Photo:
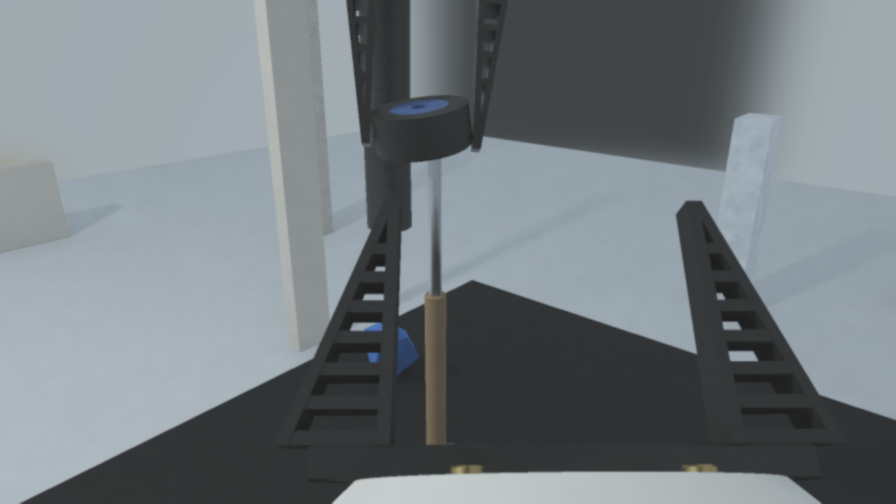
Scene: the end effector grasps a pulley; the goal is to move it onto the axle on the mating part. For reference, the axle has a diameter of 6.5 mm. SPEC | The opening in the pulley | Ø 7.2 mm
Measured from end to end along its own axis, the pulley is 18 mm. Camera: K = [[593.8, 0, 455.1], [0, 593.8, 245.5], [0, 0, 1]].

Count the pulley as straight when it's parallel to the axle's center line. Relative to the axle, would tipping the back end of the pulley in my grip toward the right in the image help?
Yes

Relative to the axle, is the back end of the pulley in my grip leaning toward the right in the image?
No

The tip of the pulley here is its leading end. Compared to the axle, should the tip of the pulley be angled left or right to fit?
Left.

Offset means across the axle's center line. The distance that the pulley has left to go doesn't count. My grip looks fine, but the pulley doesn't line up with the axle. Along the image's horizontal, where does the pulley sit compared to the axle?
To the left of it.

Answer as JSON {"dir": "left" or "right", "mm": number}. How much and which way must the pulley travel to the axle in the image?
{"dir": "right", "mm": 4.1}

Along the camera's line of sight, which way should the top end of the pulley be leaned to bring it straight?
Away from the camera

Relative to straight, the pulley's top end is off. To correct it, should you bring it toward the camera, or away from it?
away

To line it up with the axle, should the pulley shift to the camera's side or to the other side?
the other side

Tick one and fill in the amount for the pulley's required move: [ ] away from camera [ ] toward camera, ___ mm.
Away from camera, 13.7 mm
